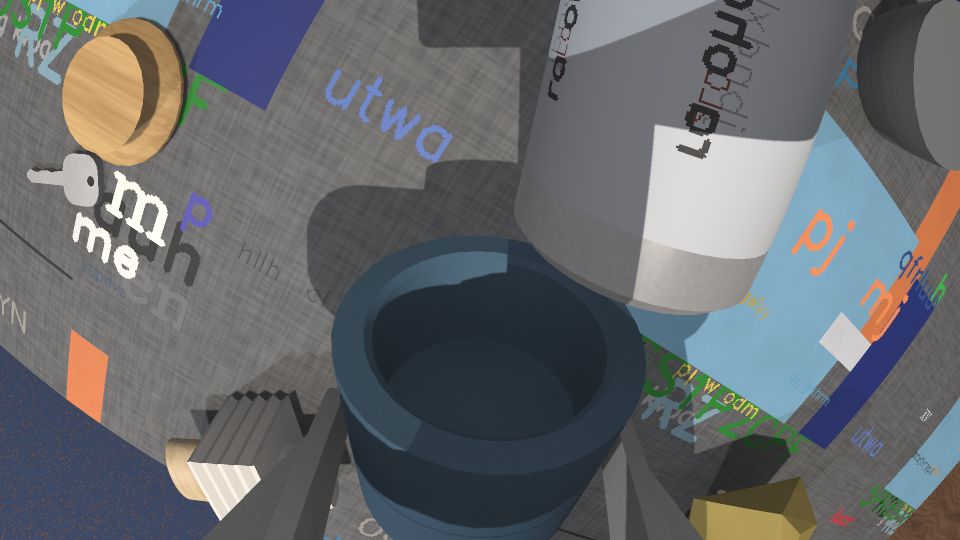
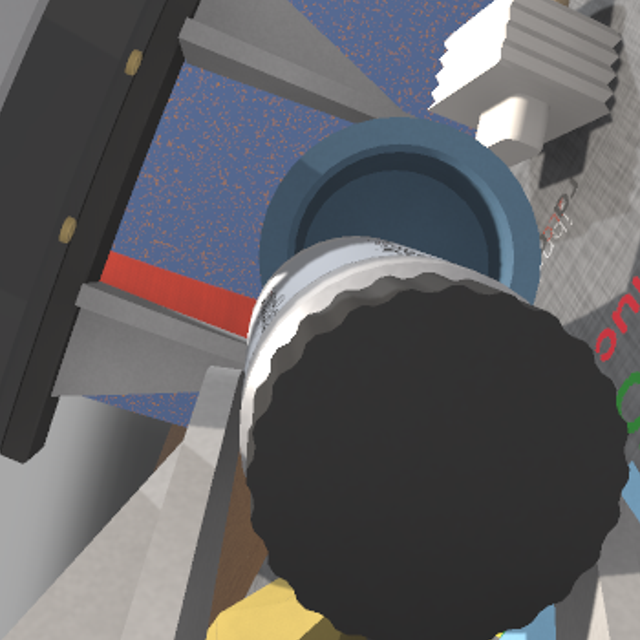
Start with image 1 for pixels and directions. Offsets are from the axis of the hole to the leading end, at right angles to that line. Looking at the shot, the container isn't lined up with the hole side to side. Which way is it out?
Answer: Right

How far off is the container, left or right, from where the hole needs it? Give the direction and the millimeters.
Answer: 16.6 mm right

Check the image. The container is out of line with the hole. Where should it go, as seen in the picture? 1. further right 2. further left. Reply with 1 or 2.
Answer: 2

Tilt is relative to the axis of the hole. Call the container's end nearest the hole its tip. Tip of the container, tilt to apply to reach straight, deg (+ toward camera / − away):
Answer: -9°

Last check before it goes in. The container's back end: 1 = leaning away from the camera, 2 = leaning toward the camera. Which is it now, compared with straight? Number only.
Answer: 1

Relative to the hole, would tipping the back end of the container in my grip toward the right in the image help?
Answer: No

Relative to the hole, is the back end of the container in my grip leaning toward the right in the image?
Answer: Yes
